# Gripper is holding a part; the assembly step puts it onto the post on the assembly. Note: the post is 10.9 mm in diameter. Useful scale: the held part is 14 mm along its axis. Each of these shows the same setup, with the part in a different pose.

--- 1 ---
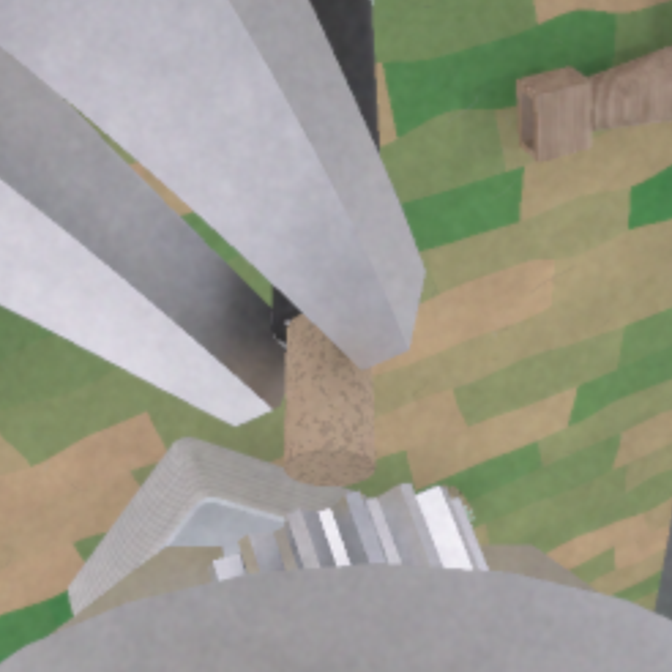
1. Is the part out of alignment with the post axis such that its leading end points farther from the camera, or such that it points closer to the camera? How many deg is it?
0 degrees
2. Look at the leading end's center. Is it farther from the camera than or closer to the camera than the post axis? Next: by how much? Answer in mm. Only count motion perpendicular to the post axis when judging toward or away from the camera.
farther, 3 mm
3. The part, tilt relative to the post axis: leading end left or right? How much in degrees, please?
left, 18 degrees
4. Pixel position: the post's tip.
(329, 468)
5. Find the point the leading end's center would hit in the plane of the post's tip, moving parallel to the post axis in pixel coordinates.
(332, 479)
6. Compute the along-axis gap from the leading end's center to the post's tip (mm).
9 mm

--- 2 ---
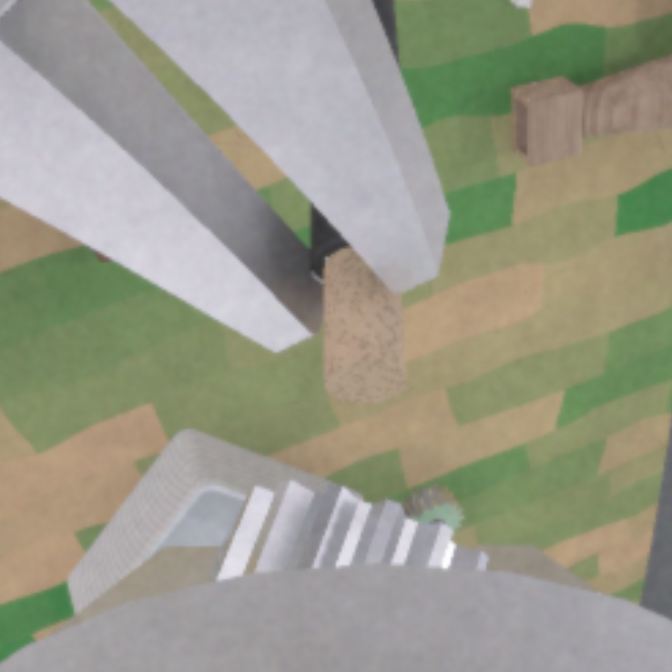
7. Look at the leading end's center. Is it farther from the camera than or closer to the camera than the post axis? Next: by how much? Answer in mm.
closer, 3 mm
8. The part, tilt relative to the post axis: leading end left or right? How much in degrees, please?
right, 19 degrees
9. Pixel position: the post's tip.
(365, 382)
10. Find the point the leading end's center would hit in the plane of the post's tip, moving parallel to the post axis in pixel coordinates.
(365, 370)
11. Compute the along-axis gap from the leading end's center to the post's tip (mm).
25 mm

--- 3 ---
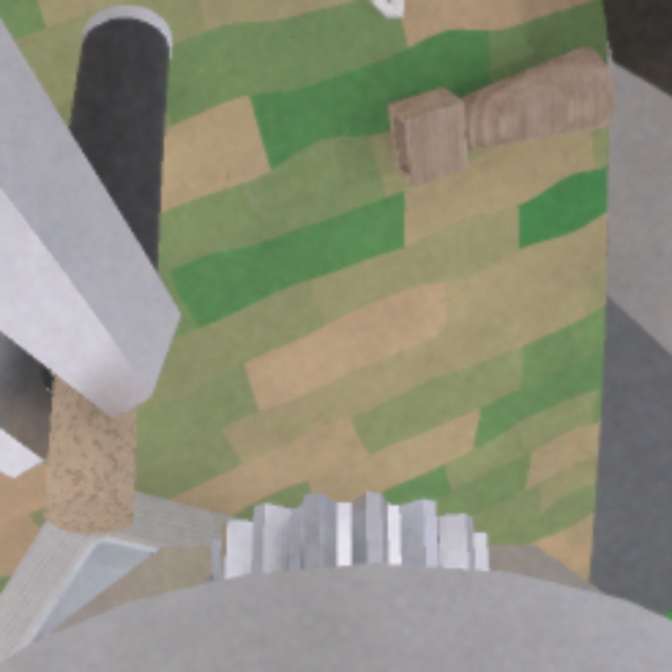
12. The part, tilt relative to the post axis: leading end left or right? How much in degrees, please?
right, 4 degrees
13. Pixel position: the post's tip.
(89, 517)
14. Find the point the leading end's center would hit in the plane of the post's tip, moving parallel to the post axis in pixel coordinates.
(347, 511)
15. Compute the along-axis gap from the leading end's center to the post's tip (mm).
5 mm

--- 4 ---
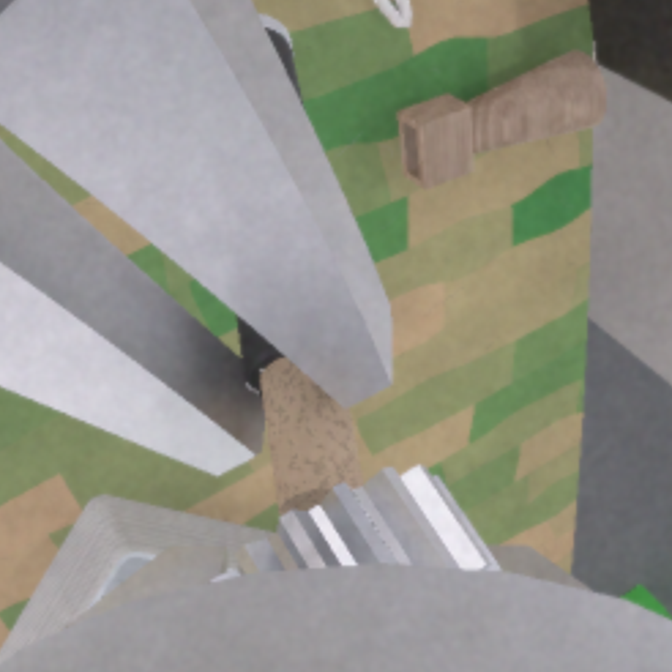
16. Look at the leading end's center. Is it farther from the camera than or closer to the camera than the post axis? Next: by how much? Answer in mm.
closer, 2 mm
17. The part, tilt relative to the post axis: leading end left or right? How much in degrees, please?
left, 21 degrees
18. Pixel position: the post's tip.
(322, 506)
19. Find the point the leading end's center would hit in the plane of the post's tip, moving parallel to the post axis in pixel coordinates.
(314, 501)
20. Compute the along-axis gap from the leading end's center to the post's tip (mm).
7 mm

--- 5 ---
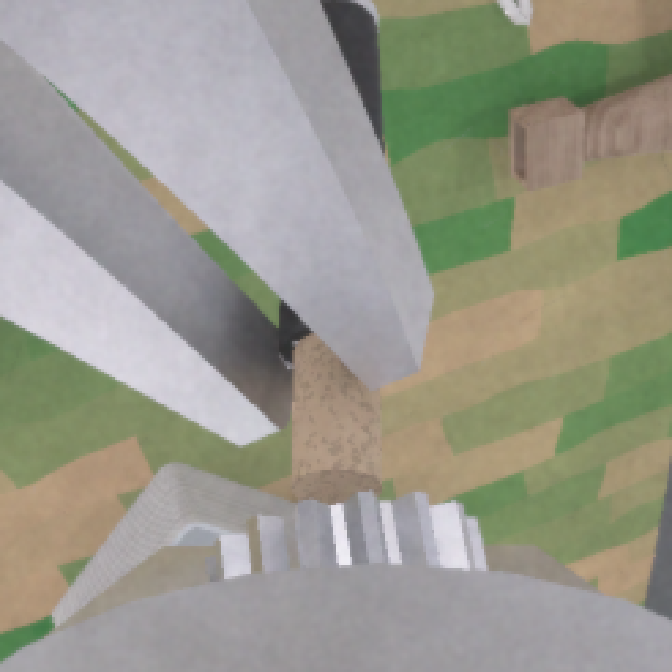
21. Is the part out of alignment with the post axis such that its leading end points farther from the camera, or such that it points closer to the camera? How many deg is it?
0 degrees
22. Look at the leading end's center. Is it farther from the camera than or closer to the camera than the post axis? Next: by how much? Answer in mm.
farther, 3 mm
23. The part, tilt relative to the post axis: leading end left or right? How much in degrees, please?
left, 8 degrees
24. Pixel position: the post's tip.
(337, 489)
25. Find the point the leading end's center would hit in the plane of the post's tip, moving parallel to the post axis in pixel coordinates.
(342, 498)
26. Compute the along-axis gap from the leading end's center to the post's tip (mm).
7 mm

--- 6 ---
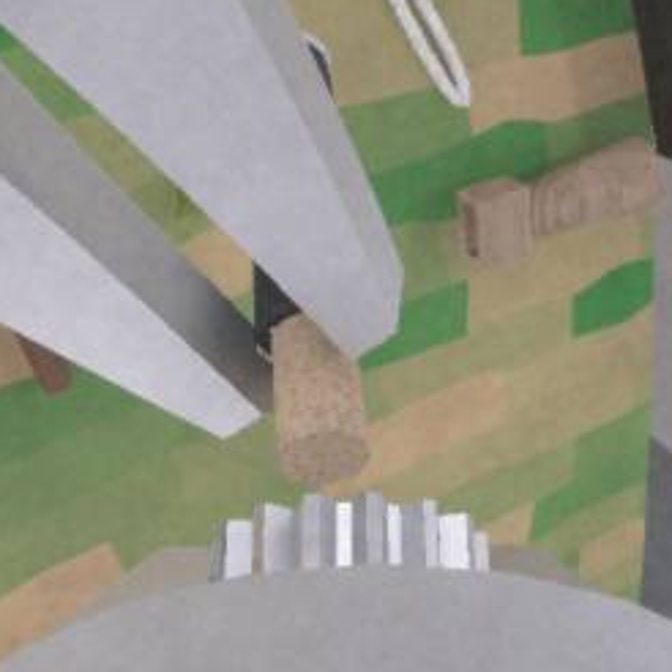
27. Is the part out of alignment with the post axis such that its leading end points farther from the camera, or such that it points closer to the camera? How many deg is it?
closer, 8 degrees
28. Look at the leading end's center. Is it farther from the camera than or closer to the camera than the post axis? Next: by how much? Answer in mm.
farther, 6 mm
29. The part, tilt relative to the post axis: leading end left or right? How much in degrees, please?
right, 5 degrees
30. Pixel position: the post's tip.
(324, 458)
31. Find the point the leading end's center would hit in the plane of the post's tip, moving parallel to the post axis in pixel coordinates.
(343, 485)
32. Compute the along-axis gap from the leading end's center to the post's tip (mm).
9 mm

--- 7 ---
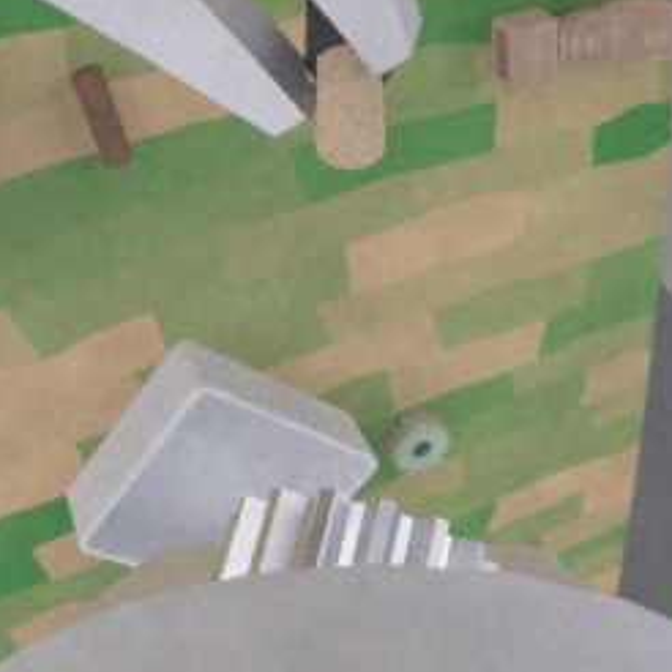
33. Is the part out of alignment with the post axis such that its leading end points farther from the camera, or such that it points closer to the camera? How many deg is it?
0 degrees
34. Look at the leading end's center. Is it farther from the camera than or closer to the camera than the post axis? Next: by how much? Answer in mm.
closer, 2 mm
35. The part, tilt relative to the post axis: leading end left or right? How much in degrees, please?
right, 14 degrees
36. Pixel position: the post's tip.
(350, 145)
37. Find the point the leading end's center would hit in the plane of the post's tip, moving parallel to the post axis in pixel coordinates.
(354, 135)
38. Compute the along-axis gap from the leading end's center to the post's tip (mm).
69 mm

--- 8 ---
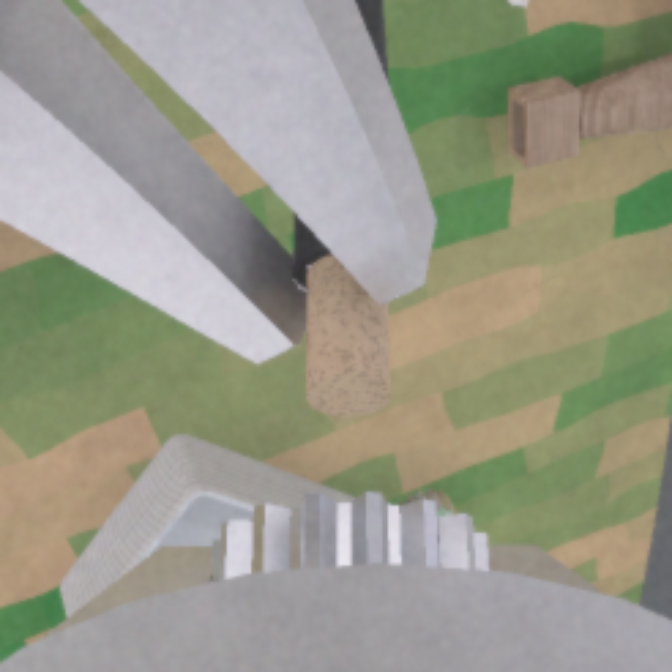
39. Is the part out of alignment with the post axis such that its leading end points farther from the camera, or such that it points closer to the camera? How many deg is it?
0 degrees
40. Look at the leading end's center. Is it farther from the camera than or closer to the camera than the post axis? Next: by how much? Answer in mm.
0 mm
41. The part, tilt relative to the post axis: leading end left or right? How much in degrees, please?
0 degrees
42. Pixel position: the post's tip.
(348, 396)
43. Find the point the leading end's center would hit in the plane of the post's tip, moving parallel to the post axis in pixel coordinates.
(348, 396)
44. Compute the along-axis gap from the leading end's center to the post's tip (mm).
21 mm
